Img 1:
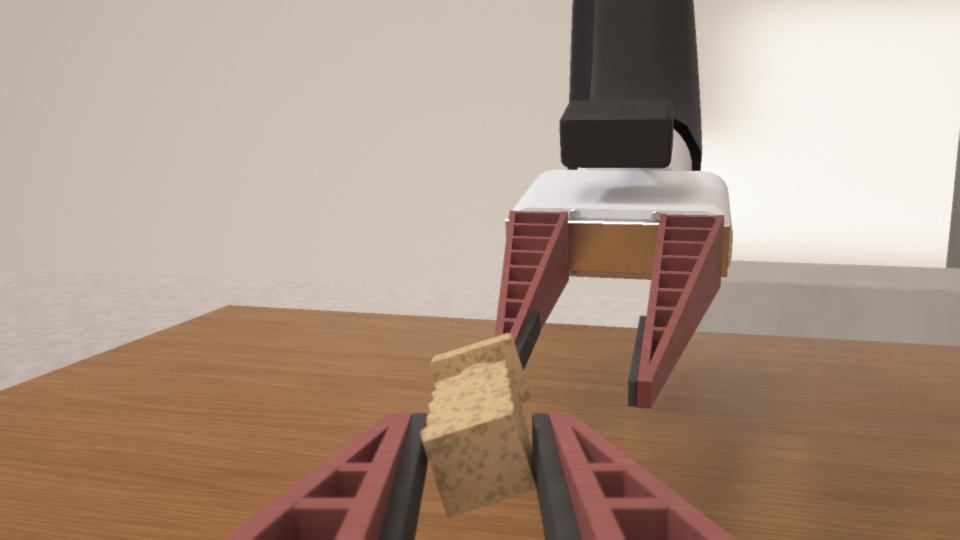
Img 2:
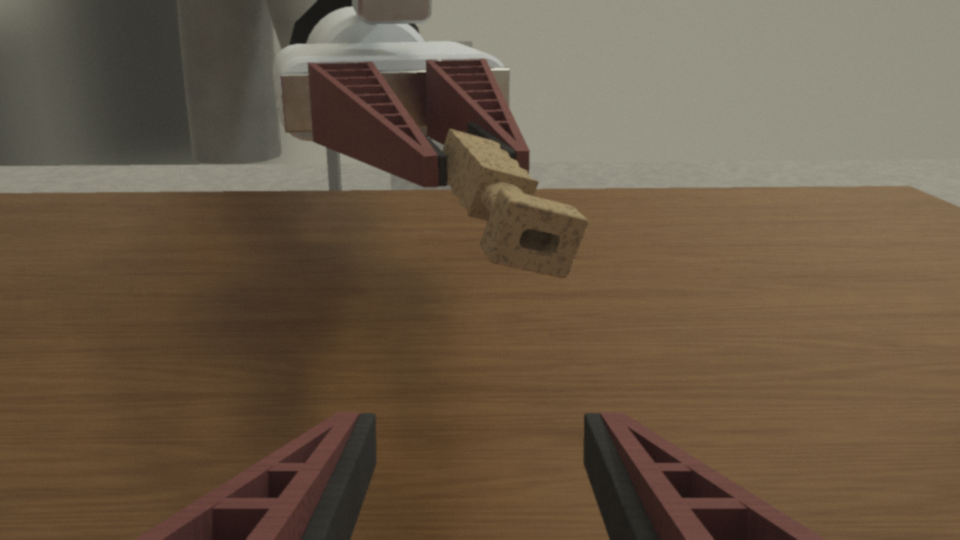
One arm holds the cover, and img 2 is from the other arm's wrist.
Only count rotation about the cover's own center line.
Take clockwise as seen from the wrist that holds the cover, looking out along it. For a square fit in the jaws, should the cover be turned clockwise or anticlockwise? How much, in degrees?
clockwise, 18 degrees
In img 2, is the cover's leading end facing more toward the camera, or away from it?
toward
